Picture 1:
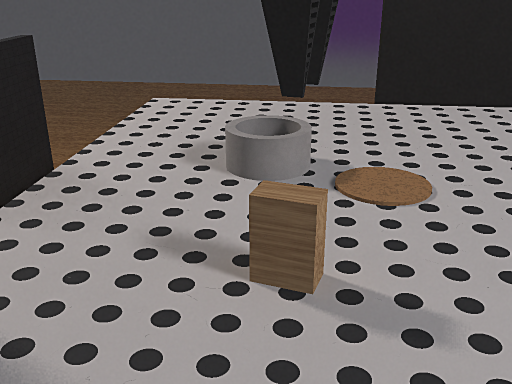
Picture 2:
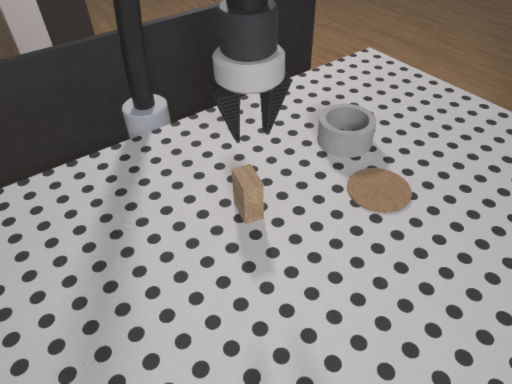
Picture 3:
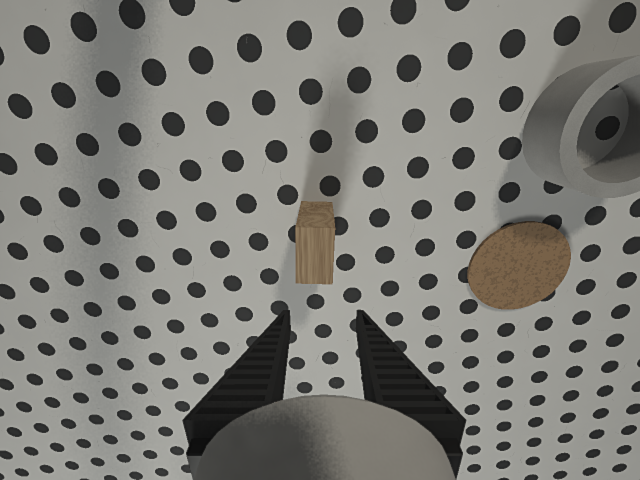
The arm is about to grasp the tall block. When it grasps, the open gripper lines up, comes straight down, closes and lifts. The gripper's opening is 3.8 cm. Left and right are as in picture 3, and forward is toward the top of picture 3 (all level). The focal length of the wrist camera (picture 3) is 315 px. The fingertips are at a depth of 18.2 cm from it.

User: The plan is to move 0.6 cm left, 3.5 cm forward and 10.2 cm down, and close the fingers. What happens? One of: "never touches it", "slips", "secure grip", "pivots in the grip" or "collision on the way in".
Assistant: secure grip

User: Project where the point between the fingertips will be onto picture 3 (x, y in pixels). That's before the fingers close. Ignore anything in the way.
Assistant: (315, 207)

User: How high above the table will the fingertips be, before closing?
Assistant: 4.0 cm

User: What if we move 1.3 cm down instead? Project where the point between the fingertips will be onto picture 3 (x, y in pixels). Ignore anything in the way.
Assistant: (323, 305)

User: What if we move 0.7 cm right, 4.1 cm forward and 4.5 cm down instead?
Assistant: (333, 225)

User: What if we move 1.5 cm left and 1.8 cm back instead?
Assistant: (297, 343)

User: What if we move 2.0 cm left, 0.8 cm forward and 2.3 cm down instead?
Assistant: (292, 286)

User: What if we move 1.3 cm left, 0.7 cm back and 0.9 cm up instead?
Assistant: (299, 339)

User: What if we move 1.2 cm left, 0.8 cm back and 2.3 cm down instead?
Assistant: (304, 307)

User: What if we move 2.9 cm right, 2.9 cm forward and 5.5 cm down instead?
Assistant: (364, 237)

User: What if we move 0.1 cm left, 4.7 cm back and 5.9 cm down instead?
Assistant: (321, 321)
